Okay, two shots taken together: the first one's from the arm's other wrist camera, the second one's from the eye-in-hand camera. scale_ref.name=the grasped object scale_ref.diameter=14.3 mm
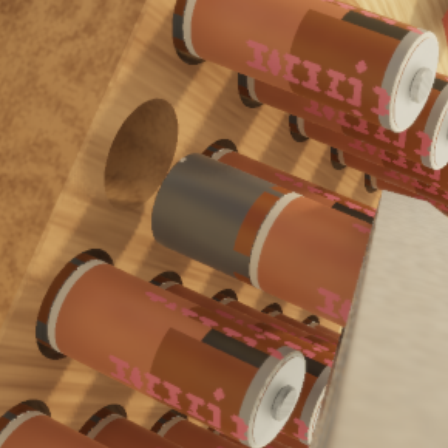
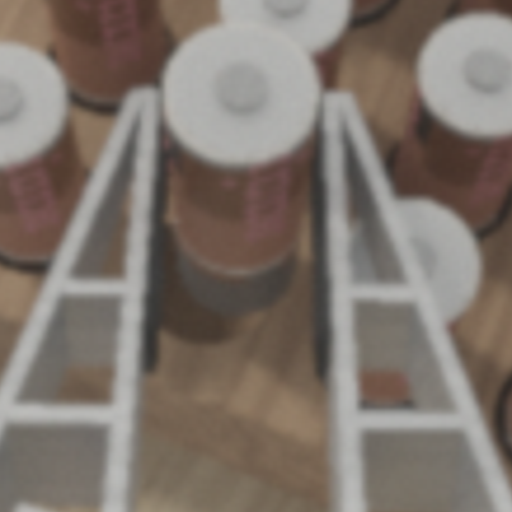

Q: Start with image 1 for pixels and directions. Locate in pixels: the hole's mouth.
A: (142, 155)

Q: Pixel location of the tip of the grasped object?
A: (179, 198)

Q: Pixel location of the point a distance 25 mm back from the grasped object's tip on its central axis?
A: (329, 263)

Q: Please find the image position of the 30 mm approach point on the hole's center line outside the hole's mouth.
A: (321, 230)

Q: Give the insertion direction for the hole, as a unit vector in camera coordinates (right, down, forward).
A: [-0.88, -0.36, 0.31]

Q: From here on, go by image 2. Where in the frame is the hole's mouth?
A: (206, 278)

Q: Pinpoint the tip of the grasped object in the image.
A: (238, 259)

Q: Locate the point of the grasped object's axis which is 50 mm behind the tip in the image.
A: (241, 90)

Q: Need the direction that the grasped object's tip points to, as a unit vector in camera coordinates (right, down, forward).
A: [0.00, 0.39, 0.92]

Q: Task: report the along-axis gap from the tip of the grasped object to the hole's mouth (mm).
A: 7 mm

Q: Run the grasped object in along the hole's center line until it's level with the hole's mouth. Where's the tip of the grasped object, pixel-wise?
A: (238, 278)

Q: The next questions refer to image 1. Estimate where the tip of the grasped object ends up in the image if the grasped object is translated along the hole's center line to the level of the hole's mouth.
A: (137, 180)

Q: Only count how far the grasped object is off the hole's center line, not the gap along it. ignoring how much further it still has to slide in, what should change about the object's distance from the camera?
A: make it closer

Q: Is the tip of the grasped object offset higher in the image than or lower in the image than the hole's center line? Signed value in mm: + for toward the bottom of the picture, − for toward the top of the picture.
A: 4

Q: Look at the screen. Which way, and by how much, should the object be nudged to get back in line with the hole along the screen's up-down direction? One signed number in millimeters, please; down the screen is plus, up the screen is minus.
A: -4 mm

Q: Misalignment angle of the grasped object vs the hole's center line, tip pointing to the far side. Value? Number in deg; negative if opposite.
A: 0

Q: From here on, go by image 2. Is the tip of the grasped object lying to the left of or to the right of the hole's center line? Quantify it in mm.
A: right, 4 mm

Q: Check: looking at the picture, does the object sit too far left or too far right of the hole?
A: Too far right
